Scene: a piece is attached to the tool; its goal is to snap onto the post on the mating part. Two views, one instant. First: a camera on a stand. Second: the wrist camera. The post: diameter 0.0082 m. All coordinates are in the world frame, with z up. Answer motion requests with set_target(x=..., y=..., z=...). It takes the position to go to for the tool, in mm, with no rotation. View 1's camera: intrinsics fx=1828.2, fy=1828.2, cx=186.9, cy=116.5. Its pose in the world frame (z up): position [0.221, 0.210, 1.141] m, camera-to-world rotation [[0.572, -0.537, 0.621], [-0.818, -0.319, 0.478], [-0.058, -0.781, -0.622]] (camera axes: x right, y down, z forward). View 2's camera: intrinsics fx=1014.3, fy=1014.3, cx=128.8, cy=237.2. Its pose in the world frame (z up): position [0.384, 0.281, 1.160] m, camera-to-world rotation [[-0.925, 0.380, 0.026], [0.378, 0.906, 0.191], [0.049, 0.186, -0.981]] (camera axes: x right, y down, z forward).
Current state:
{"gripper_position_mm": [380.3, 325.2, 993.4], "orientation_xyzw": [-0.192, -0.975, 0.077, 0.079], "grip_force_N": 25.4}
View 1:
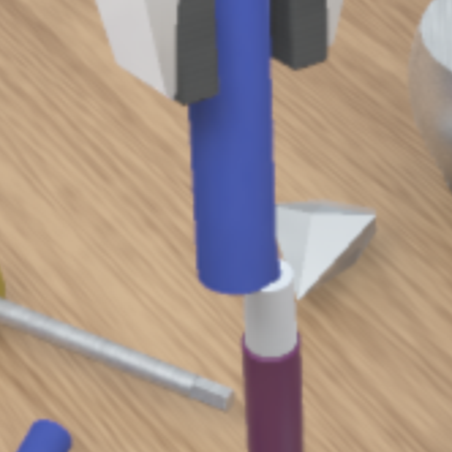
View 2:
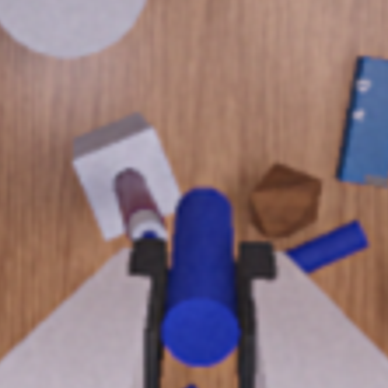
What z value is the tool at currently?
993.4
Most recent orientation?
[-0.192, -0.975, 0.077, 0.079]
